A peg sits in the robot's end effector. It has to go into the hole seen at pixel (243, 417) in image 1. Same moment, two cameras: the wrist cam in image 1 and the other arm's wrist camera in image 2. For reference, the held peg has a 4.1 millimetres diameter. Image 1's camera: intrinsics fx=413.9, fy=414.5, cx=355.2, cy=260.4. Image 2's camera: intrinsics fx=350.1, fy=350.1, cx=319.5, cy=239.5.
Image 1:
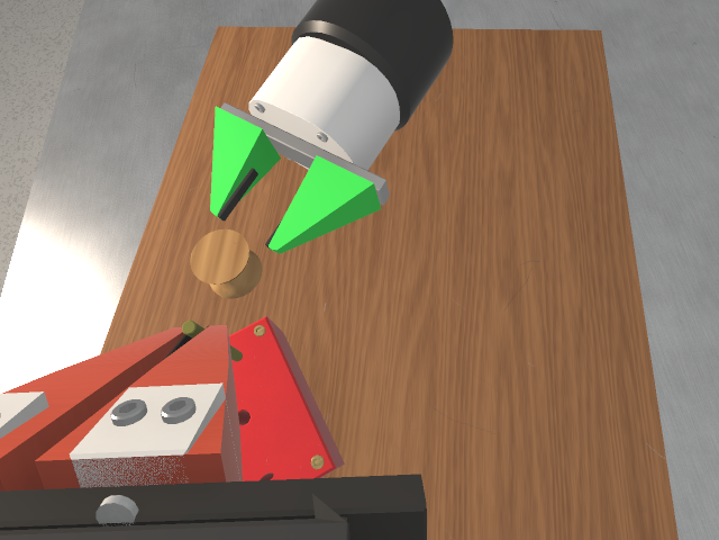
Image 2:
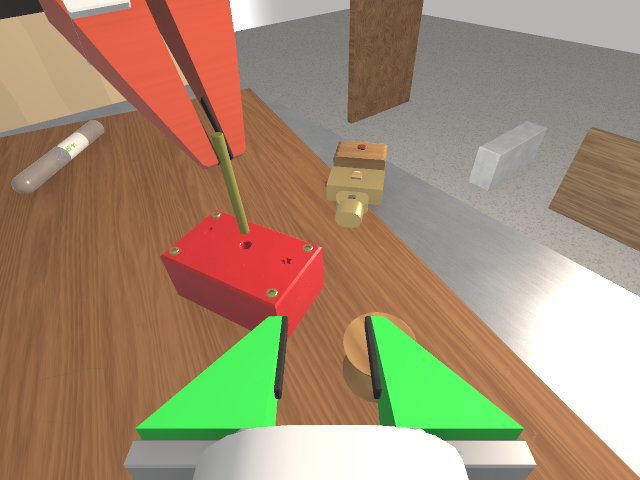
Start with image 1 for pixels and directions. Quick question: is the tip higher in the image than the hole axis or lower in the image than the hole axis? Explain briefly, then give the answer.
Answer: Tip at (237, 356), hole at (243, 417)
Gap along the axis ≈ 27.0 mm
Pushed straight in, it lands at (258, 367)
Its miss has a component of 52.4 px up in the image
Scale that way ≈ 2.46 px/mm
Offset = 52.4 / 2.46 = 21.3 mm
Answer: higher
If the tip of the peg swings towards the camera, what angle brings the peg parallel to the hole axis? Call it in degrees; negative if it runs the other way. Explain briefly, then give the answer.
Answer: If it were straight, the peg would be seen about 23° from end-on
It's seen about 21° from end-on
Its back end leans 23 - 21 = 2° towards the camera, so its tip points away from the camera
Answer: 2
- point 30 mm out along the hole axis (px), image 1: (215, 413)
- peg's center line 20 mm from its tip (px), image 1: (219, 345)
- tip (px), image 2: (244, 231)
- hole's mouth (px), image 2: (245, 245)
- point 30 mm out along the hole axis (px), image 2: (234, 199)
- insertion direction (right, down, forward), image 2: [0.03, 0.73, 0.68]
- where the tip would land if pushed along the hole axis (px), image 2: (254, 273)
